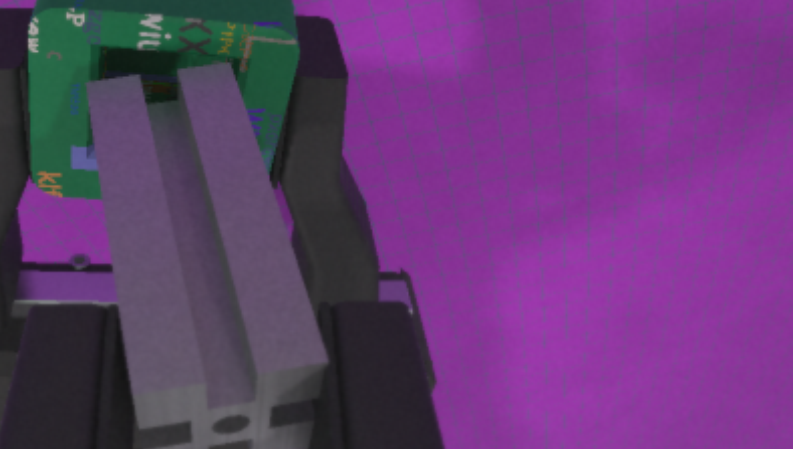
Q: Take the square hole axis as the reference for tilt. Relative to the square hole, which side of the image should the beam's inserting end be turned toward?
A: Right
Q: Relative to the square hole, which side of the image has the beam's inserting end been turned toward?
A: Left
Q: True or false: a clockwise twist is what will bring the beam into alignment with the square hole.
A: True
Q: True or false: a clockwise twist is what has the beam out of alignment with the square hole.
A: False
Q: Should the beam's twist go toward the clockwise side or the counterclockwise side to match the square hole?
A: clockwise
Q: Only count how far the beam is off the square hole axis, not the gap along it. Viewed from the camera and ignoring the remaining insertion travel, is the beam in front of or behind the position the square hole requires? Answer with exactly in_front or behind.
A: in_front
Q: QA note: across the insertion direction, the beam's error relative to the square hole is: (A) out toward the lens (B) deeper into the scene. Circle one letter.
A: A
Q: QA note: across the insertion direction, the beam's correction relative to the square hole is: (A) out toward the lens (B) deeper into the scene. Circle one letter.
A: B
